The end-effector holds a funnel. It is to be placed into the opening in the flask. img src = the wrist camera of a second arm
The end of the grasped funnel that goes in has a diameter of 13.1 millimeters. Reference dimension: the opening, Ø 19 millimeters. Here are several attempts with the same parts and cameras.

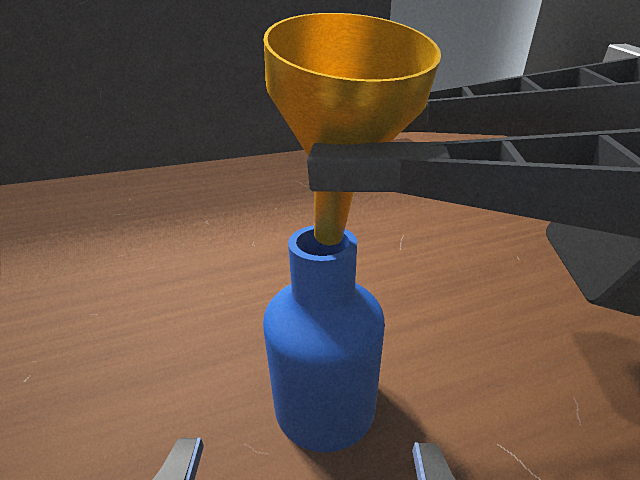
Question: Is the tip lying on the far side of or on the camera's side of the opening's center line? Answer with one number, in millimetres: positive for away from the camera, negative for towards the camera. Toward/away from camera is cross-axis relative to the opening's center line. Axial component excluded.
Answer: 1.2
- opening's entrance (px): (322, 241)

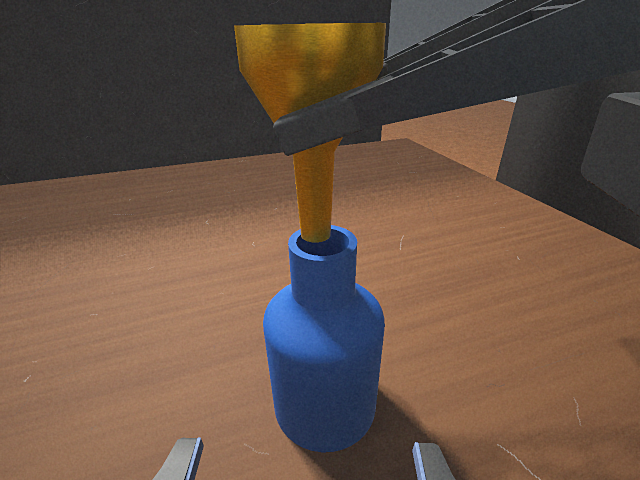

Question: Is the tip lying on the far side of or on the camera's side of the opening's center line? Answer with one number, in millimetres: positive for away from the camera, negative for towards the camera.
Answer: 0.3
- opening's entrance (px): (322, 241)

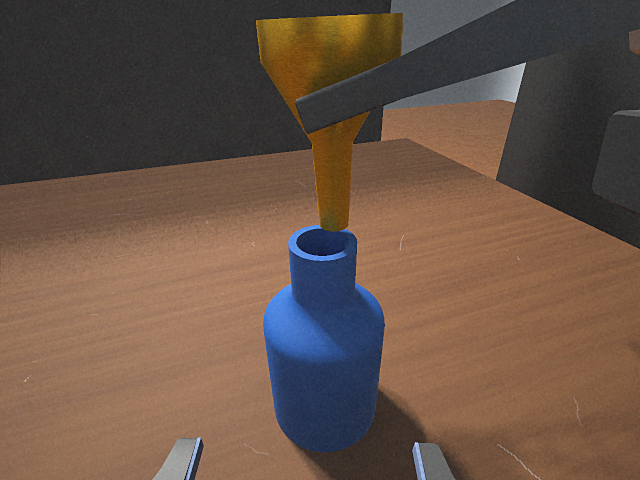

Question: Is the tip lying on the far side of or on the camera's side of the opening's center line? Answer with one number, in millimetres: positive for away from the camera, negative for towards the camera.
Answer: 4.8
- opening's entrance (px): (322, 241)

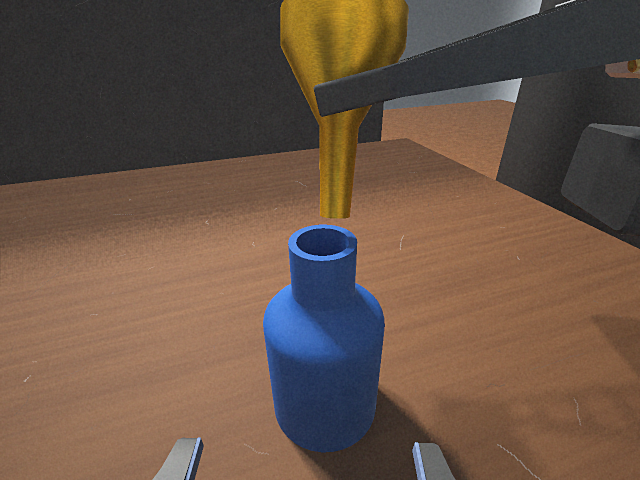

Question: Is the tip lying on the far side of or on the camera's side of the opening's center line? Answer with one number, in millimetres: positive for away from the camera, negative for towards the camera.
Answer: 3.2
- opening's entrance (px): (322, 241)

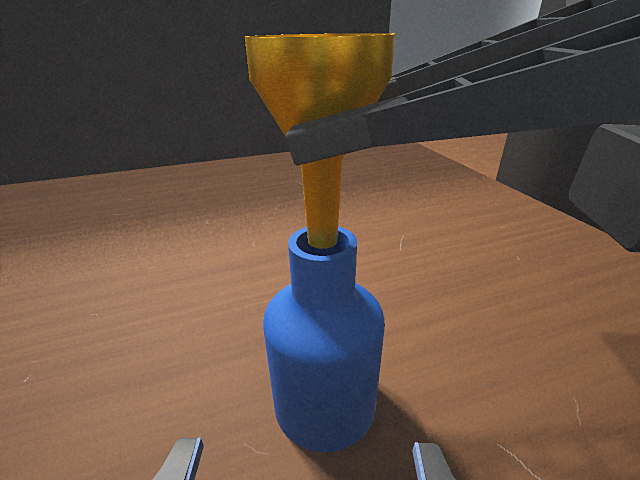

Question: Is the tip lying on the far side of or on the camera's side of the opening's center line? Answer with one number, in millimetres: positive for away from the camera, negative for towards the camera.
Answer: 0.0
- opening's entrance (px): (322, 241)

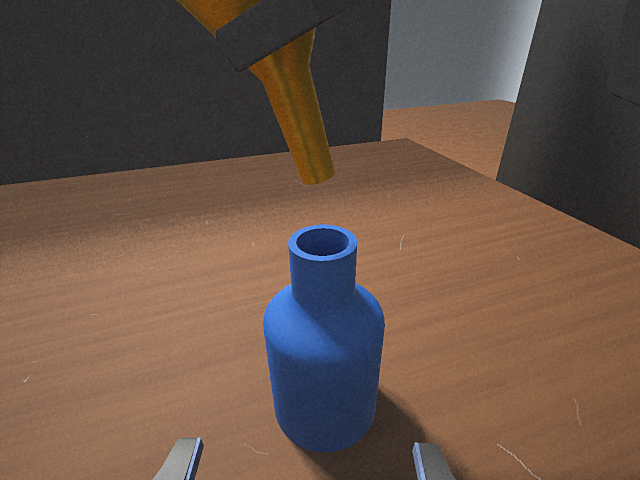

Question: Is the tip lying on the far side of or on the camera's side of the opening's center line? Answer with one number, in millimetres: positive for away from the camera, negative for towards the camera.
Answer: -4.9
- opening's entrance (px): (322, 241)

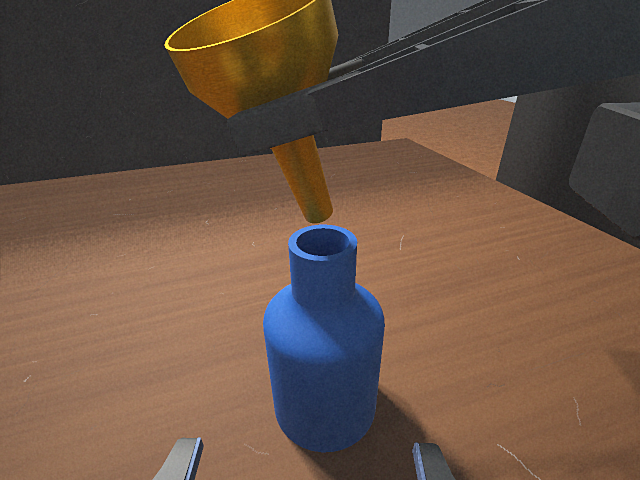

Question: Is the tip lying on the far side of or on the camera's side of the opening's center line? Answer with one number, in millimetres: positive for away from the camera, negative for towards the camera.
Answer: 4.2
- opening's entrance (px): (322, 241)

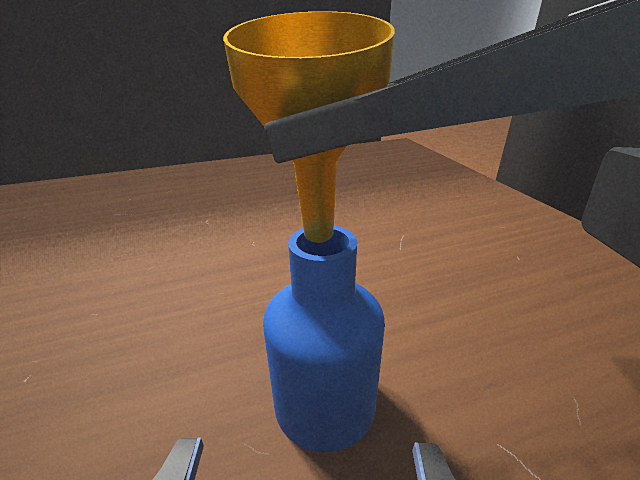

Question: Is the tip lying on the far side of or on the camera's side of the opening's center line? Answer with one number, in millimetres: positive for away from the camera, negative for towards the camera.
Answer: 1.4
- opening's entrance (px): (322, 241)
